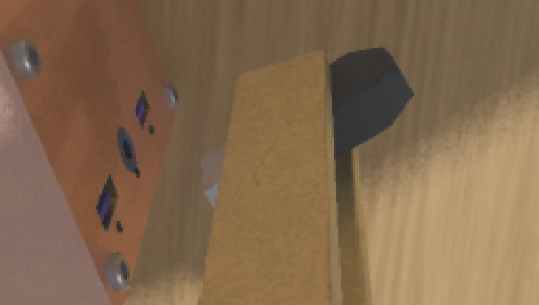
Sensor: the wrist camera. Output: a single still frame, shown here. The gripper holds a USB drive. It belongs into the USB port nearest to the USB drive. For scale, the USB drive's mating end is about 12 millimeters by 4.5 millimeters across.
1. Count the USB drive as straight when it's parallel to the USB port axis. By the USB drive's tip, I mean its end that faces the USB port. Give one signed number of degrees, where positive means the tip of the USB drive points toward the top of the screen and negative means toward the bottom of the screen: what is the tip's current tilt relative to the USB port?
-14
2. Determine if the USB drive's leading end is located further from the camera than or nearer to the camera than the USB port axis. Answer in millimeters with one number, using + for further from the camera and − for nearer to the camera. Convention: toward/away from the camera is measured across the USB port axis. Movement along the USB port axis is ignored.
-0.1
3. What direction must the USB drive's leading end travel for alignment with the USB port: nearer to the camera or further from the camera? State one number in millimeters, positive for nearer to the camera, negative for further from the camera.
-0.1
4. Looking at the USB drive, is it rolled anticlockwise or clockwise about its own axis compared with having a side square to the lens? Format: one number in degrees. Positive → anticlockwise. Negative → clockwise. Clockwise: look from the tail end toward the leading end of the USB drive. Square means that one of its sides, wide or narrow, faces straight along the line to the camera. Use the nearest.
+26
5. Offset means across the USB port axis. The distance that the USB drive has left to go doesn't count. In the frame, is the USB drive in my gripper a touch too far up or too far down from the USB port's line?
down
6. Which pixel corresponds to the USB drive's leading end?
[208, 185]
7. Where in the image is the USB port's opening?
[107, 202]
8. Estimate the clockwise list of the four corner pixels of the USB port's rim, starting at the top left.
[109, 173], [118, 196], [106, 232], [95, 208]
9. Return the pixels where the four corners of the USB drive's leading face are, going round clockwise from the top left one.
[199, 159], [213, 177], [217, 212], [202, 193]
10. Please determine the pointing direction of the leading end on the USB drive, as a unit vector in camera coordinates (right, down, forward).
[-0.86, 0.51, -0.04]
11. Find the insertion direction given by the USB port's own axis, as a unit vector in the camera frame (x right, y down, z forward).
[-0.96, 0.29, -0.02]
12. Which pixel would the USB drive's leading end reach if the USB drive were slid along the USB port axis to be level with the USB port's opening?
[110, 215]
